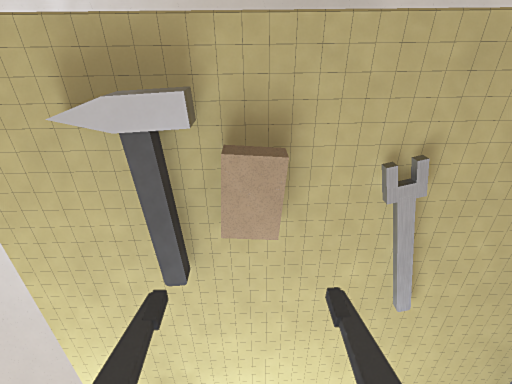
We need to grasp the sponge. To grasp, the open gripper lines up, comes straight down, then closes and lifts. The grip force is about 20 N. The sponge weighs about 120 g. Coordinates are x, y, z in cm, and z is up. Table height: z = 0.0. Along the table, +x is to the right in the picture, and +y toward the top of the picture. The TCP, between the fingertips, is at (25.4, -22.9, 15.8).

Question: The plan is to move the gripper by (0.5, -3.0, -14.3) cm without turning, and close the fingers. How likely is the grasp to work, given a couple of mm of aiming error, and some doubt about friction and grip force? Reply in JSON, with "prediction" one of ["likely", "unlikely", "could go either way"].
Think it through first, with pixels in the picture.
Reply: Open fingertips: (213, 200) and (290, 200)
Their height above the table: 1.4 cm
Way in: clear.
The fingers overlap it by 1.2 cm from their tips.
Width at the pads: 6.0 cm
Once gripped, the pads press on it head-on.
Weight: about 120 g
Center of mass: (252, 194), 0.6 cm horizontally from the middle of where it's gripped
The pads can hold that.
Answer: {"prediction": "likely"}
